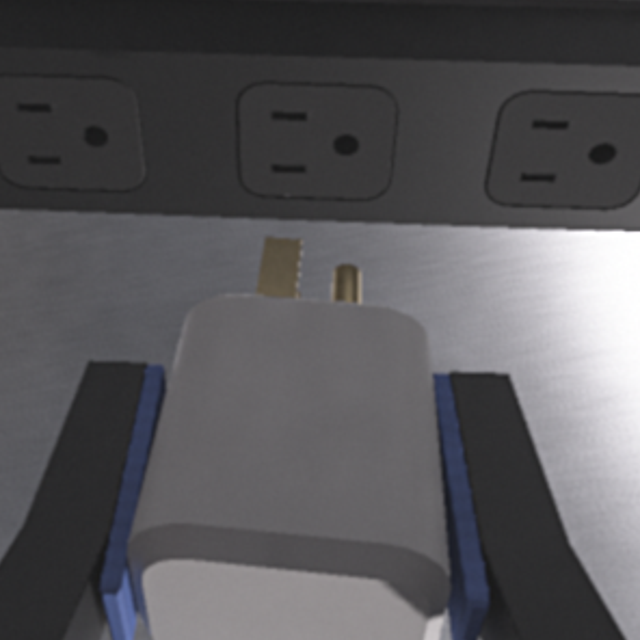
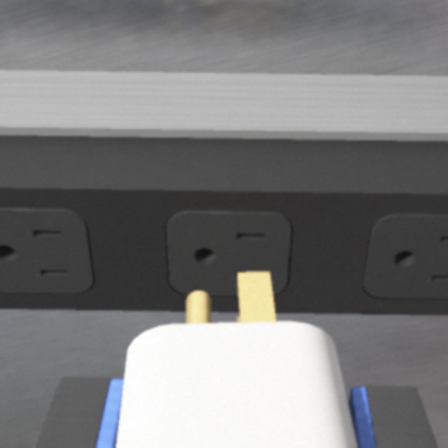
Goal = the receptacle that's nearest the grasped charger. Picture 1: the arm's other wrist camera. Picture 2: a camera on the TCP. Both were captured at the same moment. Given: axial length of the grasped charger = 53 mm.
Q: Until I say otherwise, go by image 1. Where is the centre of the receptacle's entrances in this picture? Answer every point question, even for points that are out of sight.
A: (315, 144)

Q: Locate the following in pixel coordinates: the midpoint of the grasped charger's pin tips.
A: (313, 268)

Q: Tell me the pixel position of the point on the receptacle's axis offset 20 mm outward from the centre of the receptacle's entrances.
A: (314, 217)

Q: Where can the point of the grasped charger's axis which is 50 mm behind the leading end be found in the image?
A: (286, 595)

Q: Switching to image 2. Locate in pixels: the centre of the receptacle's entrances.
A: (228, 256)

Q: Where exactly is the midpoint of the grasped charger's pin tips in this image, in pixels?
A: (227, 297)

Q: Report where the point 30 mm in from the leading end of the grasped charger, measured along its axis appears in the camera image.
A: (234, 435)

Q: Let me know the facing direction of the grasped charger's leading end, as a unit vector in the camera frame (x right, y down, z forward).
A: [-0.04, -0.51, 0.86]

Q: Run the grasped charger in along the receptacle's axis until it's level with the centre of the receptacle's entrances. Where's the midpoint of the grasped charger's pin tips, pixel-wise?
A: (228, 225)

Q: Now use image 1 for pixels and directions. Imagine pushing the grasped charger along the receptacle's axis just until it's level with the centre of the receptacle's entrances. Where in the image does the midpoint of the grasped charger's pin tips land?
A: (314, 183)

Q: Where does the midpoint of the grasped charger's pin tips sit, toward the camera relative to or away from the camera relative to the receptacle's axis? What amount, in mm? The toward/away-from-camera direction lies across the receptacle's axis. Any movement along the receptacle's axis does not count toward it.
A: away, 9.7 mm

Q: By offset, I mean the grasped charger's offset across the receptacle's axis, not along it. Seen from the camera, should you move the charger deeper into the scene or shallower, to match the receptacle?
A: Shallower

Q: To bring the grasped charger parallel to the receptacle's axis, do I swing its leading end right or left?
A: left

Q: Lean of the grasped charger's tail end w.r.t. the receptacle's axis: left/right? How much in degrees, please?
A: left, 2.8 degrees
